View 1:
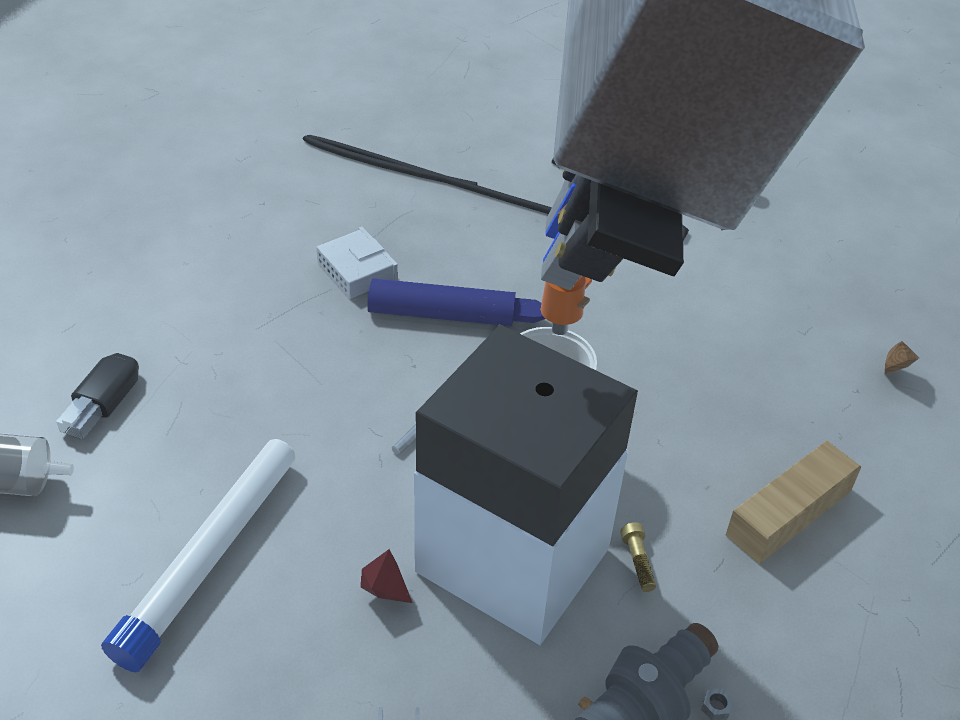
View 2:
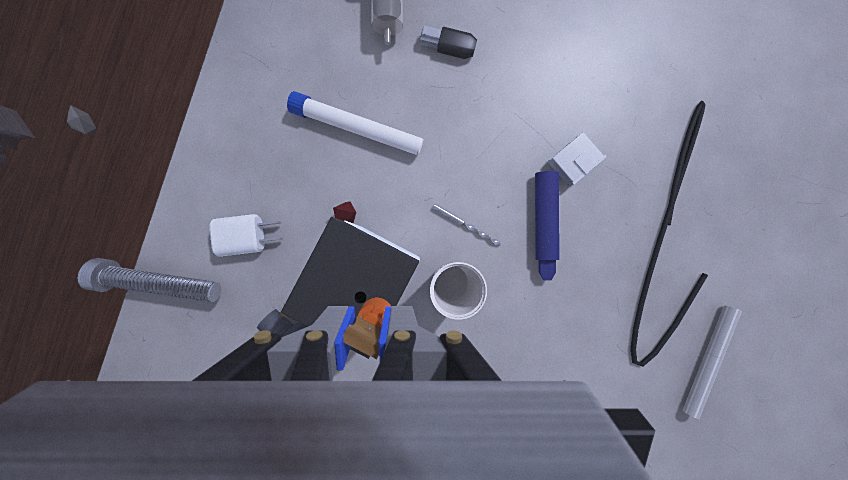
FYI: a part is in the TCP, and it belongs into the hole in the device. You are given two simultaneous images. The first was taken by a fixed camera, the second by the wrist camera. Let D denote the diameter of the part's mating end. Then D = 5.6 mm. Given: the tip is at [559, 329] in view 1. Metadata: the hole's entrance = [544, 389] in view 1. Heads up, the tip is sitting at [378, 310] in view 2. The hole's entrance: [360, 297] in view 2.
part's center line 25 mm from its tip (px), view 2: [372, 322]
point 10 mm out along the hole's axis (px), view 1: [546, 369]
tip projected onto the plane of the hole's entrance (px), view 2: [382, 303]
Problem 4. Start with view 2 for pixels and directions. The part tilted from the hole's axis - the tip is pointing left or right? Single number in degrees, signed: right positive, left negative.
-1.3
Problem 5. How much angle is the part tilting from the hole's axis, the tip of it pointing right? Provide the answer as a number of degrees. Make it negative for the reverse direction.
-1.3
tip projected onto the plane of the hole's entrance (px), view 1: [555, 366]
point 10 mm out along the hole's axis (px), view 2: [356, 300]
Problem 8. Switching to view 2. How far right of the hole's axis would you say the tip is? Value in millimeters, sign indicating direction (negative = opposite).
12
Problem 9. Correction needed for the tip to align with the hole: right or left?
left
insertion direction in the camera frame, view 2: [0.00, 0.02, 1.00]
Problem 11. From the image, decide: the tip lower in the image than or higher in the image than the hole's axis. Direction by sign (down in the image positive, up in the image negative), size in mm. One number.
3
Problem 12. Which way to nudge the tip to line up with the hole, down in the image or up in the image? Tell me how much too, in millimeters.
3 mm up
